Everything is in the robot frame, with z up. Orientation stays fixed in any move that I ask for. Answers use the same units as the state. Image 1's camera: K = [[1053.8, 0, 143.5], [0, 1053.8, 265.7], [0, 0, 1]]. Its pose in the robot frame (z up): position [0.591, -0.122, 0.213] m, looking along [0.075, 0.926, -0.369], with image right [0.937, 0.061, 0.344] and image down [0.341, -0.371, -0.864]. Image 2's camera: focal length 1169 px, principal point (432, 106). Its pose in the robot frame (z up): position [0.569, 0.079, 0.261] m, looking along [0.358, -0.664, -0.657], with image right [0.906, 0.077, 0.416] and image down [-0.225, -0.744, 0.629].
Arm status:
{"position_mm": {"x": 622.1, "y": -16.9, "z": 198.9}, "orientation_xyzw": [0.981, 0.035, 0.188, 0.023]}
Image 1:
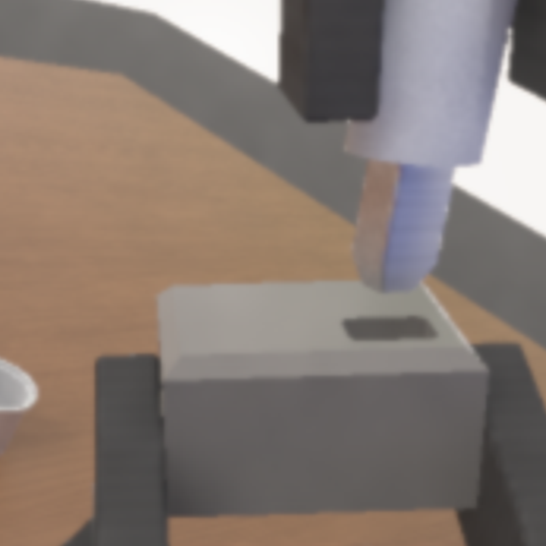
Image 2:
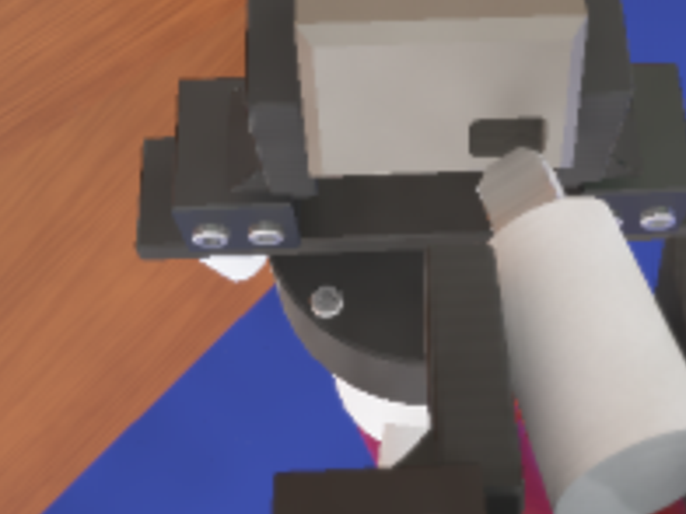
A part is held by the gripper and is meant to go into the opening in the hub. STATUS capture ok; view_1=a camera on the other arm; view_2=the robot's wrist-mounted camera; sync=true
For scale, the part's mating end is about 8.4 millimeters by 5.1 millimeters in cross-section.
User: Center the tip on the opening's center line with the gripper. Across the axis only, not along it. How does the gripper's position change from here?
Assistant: {"x": 0.3, "y": 0.0, "z": 0.1}

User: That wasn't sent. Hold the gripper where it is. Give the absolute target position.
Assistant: {"x": 622.1, "y": -16.9, "z": 198.9}
